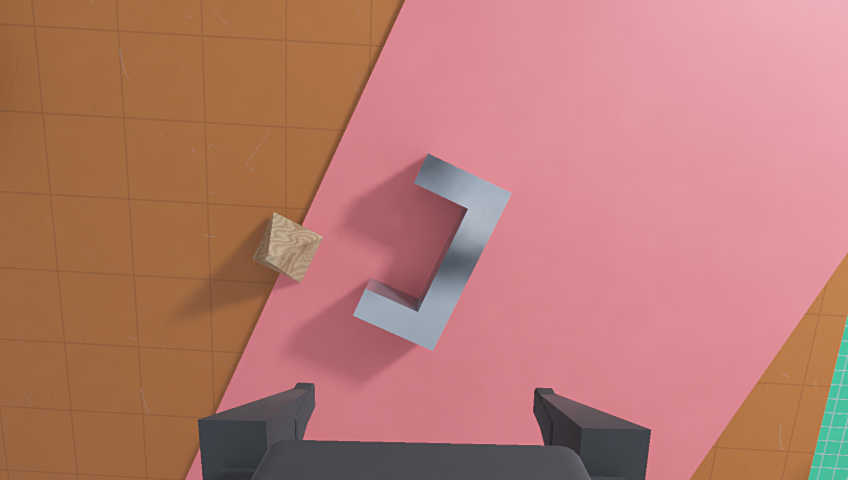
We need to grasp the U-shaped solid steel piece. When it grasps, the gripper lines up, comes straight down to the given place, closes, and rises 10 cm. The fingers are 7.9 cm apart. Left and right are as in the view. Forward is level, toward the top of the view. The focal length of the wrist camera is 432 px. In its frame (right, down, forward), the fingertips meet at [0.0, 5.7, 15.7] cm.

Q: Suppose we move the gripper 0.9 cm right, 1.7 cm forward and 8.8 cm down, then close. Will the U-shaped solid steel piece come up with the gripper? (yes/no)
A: no

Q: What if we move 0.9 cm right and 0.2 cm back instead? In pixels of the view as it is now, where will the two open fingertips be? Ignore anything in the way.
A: [339, 401] and [556, 406]

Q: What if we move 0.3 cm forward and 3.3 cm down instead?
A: [334, 349] and [515, 352]
